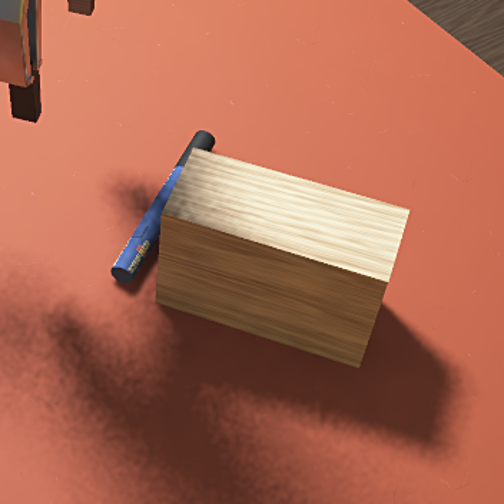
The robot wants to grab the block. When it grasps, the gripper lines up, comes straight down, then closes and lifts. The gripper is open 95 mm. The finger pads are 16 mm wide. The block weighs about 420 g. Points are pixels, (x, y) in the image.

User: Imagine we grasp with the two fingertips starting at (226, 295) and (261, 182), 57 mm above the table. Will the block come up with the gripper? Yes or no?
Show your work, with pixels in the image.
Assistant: Way in: clear.
The fingers overlap it by 32 mm from their tips.
Width at the pads: 58 mm
Once gripped, the pads press on it head-on.
Weight: about 420 g
Center of mass: (276, 258), 22 mm horizontally from the middle of where it's gripped
The pads can hold that.
Answer: Yes
